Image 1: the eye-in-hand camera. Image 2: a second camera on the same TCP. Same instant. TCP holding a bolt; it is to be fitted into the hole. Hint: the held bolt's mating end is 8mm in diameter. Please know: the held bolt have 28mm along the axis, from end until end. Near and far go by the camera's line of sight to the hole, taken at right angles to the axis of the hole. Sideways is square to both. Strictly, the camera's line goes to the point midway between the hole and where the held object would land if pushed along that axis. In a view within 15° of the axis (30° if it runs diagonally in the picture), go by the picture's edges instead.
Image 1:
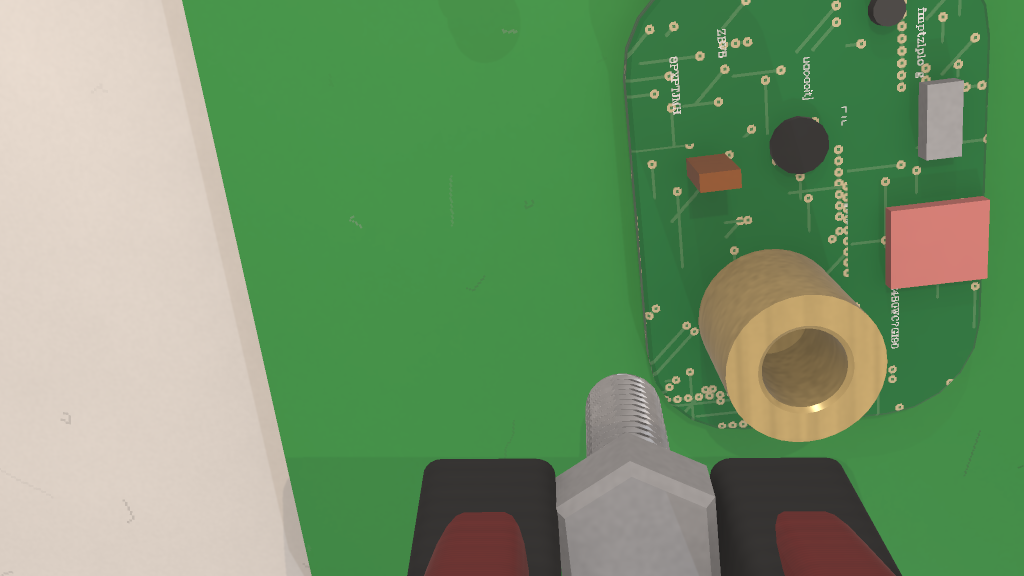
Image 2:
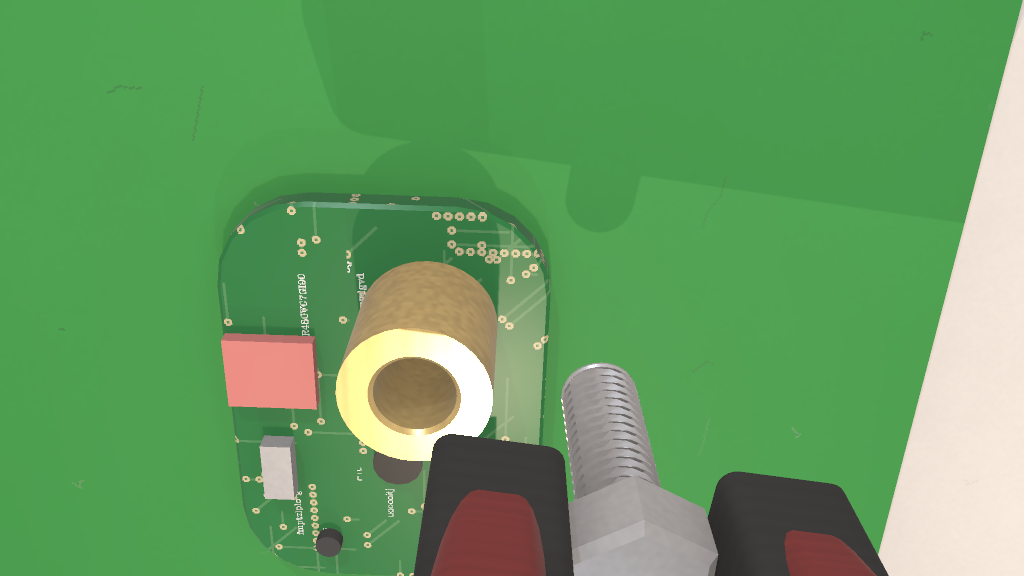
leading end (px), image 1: (622,406)
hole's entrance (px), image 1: (806,370)
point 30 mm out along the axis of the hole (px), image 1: (918,532)
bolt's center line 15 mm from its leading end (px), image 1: (629,473)
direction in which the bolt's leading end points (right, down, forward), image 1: [0.07, -0.29, 0.96]
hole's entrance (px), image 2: (414,397)
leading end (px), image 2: (598,392)
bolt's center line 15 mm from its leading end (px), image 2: (616,488)
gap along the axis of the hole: 0 mm
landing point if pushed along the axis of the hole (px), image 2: (598,390)
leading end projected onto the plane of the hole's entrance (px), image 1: (622,405)
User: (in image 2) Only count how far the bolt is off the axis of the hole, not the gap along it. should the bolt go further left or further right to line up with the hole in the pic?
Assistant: further left
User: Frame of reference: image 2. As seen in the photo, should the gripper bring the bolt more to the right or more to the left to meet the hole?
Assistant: It should bring it more to the left.
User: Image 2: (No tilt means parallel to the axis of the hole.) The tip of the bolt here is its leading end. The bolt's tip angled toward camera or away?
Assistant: toward
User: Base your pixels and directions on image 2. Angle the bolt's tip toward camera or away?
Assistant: away
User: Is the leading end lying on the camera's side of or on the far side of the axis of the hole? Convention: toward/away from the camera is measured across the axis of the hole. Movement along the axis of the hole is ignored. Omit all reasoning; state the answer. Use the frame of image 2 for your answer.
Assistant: camera's side
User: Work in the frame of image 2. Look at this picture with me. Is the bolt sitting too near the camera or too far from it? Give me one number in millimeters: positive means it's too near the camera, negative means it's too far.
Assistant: +2 mm
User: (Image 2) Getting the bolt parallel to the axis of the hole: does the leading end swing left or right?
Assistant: right
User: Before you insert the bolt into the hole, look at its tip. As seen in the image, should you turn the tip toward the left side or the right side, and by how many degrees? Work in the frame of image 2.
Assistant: The right side, 3 degrees
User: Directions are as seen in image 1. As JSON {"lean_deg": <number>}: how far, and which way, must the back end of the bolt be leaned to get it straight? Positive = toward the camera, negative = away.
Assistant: {"lean_deg": -4}
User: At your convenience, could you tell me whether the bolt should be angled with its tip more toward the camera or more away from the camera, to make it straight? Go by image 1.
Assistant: Toward
